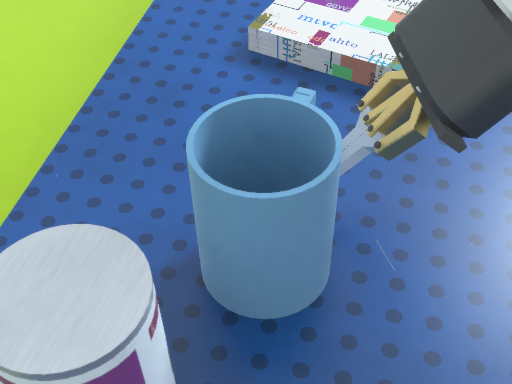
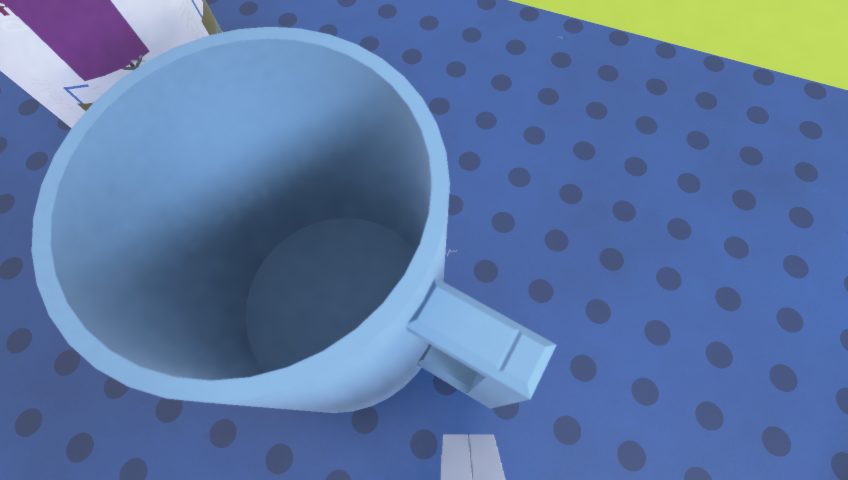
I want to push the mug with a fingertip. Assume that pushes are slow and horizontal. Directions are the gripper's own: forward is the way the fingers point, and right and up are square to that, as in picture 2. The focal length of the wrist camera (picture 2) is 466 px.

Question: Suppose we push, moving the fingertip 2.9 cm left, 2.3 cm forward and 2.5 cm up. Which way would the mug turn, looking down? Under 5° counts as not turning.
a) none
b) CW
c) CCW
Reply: a
